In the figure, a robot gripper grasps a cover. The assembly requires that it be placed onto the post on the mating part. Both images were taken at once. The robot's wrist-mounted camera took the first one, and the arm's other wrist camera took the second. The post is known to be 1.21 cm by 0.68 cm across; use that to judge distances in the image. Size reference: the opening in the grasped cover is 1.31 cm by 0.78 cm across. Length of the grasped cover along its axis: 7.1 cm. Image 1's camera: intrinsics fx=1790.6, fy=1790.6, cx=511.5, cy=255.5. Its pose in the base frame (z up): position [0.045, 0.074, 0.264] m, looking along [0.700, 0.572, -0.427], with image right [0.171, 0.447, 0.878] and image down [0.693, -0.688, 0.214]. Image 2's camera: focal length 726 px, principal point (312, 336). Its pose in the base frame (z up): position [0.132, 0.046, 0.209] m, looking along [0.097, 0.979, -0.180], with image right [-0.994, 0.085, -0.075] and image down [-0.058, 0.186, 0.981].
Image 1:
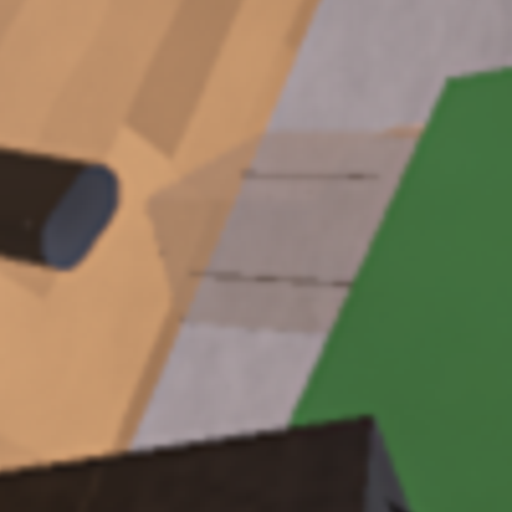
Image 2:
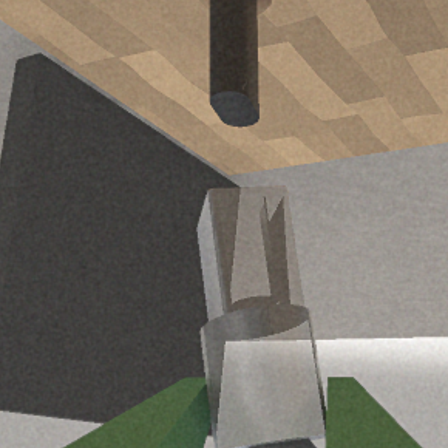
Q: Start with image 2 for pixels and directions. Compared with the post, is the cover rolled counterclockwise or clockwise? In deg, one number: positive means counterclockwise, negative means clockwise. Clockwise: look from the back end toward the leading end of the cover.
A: -27
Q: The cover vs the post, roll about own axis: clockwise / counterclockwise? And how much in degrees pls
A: 27° clockwise
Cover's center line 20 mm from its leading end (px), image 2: (255, 323)
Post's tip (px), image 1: (82, 217)
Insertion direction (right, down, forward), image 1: [-0.85, -0.15, 0.51]
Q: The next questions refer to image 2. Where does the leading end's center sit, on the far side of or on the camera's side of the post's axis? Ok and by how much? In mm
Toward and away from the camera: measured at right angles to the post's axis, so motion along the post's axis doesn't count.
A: 2.1 mm to the far side
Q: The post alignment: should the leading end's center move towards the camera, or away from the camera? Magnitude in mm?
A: 2.1 mm towards
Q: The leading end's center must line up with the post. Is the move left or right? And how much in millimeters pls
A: 0.6 mm left
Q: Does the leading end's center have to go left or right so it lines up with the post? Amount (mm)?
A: 0.6 mm left
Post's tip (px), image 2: (234, 110)
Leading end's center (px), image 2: (239, 207)
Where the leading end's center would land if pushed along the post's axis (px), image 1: (95, 200)
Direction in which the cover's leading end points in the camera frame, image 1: [-0.83, -0.04, 0.56]
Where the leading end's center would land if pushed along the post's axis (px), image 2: (238, 116)
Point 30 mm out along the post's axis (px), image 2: (236, 280)
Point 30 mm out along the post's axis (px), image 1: (324, 262)
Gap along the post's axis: 16.8 mm
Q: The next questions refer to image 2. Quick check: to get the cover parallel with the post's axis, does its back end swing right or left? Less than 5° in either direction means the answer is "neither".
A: Left
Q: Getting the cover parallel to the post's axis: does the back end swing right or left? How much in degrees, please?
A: 7° left
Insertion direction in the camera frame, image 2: [-0.03, -0.98, 0.20]
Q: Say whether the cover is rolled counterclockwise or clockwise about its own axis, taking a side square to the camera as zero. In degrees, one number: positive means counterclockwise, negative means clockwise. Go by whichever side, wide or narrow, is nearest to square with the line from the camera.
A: -12
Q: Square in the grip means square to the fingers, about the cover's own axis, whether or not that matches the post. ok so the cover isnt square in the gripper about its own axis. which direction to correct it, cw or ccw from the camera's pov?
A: ccw
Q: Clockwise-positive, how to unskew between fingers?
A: -16°
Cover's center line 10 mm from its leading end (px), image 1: (305, 227)
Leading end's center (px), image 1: (224, 224)
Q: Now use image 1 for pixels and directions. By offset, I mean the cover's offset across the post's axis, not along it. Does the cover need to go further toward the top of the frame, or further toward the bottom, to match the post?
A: Further toward the bottom
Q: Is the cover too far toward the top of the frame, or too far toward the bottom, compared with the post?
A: Too far toward the top
